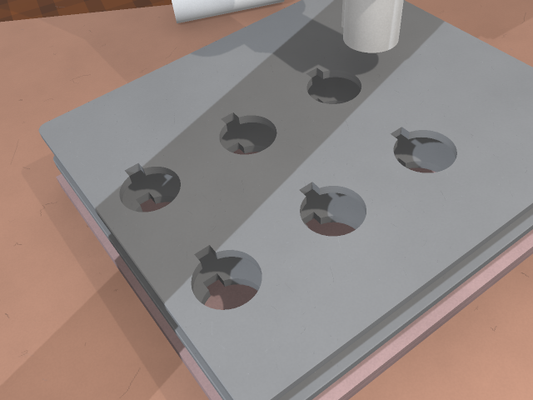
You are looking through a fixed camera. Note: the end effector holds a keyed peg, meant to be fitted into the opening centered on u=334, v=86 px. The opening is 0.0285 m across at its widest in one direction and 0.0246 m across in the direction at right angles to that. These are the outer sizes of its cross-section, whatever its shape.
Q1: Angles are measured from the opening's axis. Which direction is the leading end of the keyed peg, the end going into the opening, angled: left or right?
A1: left
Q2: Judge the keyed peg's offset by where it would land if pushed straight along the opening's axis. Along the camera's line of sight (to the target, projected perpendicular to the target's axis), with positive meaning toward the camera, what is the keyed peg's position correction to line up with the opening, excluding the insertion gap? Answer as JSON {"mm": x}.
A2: {"mm": 14.5}
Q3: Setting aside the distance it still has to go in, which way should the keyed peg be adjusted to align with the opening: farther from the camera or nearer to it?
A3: Nearer
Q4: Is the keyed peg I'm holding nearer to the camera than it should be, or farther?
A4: It's farther than it should be.
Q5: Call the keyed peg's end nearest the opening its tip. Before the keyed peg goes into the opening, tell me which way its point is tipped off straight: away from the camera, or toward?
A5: Toward
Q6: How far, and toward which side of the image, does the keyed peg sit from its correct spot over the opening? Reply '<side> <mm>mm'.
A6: right 15.8mm
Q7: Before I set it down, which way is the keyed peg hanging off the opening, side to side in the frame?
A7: Right
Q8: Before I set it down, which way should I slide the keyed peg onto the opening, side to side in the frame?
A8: Left
